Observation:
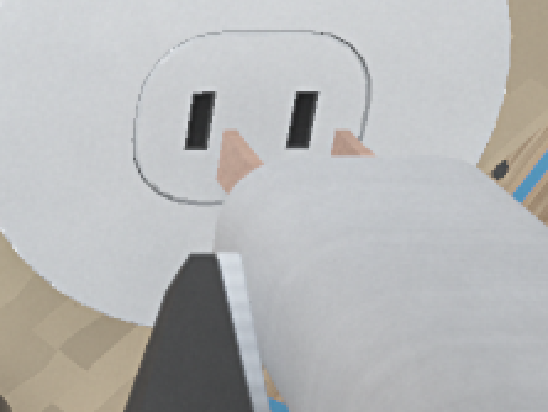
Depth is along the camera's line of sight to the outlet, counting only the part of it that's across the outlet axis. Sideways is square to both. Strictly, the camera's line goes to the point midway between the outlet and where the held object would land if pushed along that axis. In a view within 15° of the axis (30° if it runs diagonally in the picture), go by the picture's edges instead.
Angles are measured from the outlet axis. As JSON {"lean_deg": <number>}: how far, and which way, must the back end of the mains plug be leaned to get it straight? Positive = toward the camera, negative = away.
{"lean_deg": -2}

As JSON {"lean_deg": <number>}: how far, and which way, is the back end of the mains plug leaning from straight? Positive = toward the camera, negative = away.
{"lean_deg": 2}

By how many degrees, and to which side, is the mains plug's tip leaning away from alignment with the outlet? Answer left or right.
2 degrees, right

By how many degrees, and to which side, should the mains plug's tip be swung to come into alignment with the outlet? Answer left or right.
2 degrees, left

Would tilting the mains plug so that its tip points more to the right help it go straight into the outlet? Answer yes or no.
no
